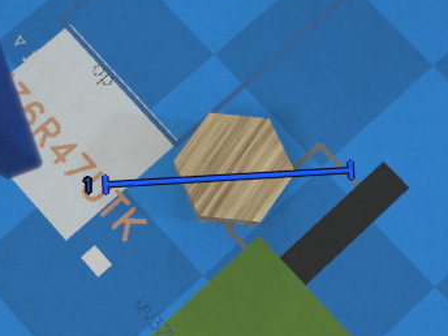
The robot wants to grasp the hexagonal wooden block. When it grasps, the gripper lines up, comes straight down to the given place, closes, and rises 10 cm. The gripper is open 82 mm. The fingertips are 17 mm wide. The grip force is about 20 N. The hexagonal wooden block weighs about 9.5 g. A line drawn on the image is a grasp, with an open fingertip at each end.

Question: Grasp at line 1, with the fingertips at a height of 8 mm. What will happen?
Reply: It's held firmly, and lifts cleanly.
